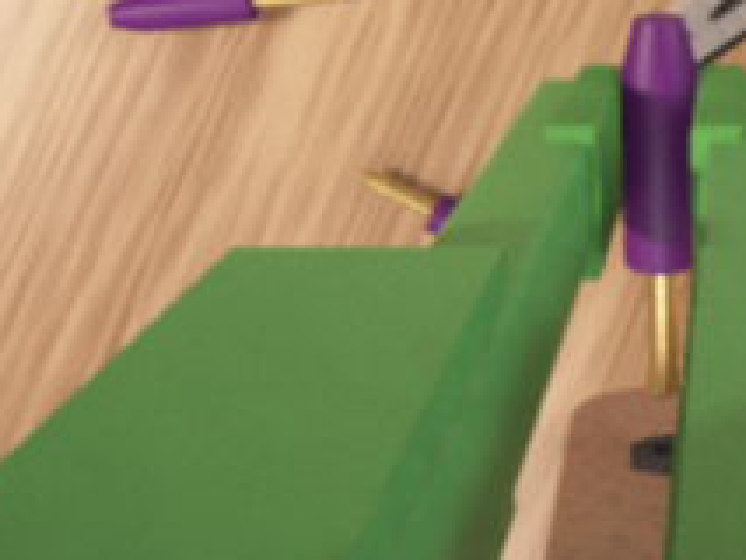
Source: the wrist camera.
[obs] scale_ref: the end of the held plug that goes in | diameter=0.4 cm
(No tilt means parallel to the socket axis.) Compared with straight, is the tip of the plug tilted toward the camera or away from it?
The tip is tilted 11.7° away from the camera.

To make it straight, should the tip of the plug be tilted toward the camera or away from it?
The tip should be tilted 11.7° toward the camera.

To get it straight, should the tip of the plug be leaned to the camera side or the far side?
Lean it 11.7° to the camera side.

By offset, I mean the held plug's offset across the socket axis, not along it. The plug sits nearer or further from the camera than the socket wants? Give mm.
Nearer, 6.7 mm.

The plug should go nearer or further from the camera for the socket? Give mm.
Further, 6.7 mm.

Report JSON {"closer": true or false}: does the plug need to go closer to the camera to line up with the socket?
{"closer": false}
